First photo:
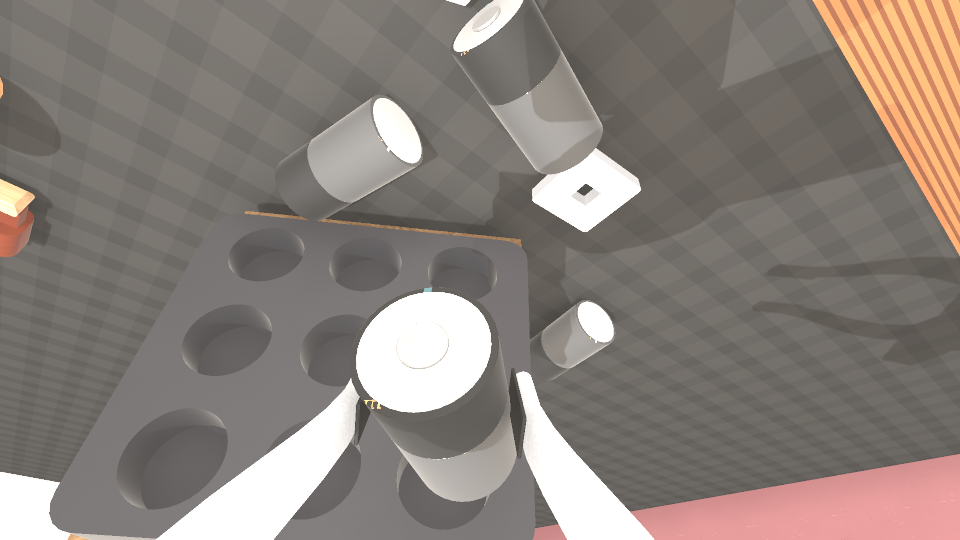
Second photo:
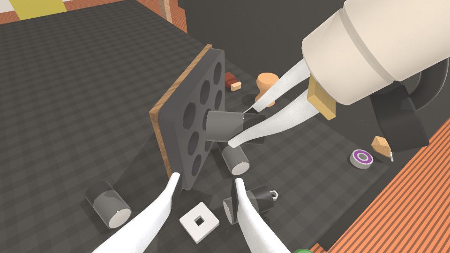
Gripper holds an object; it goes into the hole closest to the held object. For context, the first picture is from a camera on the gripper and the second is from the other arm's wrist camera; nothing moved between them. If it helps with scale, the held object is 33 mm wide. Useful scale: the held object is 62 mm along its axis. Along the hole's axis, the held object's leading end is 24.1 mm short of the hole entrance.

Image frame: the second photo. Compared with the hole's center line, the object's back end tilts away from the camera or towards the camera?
away
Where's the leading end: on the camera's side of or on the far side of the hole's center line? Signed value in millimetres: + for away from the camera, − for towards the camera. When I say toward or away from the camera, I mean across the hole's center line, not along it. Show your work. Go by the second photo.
The second photo: leading end at (207, 125), hole at (189, 116)
The first photo: leading end at (465, 445), hole at (444, 475)
Let g be the gap along the axis, d the offset away from the second photo's camera, and s the offset downward in the second photo
s ≈ 5.8 mm
In the second photo it looks 21.7 mm out along the axis: 0.93 g + 0.37 d = 21.7
In the first photo it looks 5.0 mm across the axis (right is positive): -0.74 d + 0.67 s = 5.0
Solving: g = 23.9 mm, d = -1.5 mm
=> -1.5
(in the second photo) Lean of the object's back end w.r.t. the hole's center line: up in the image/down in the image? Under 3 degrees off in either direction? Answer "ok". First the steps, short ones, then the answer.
Leading end at (207, 125)
30 mm back along its center line: (235, 127)
If it were straight, that would be at (234, 131)
The difference has a component of 4.5 px up in the image
At about 0.93 px/mm, that's 4.5 / 0.93 = 4.8 mm
Its back end leans asin(4.8 / 30) = 9° that way, so its leading end points down in the image
=> up
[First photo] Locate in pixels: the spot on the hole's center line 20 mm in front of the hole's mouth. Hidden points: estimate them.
(447, 457)
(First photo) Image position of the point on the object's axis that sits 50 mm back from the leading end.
(433, 370)
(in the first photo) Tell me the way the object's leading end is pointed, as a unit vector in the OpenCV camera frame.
[0.13, 0.64, 0.76]
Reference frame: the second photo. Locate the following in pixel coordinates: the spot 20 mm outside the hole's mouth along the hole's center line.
(206, 119)
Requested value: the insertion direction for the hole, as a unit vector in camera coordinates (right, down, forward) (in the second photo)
[-0.95, -0.22, 0.23]
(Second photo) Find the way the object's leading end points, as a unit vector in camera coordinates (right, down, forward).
[-1.00, -0.07, 0.06]
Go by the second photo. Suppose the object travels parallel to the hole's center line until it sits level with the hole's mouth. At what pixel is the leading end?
(187, 120)
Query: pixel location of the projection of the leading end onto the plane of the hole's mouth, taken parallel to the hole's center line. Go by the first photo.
(460, 468)
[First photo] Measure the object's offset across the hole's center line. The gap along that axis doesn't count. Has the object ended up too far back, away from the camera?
Yes
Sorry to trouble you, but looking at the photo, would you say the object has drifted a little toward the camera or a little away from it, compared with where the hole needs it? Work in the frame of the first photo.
away
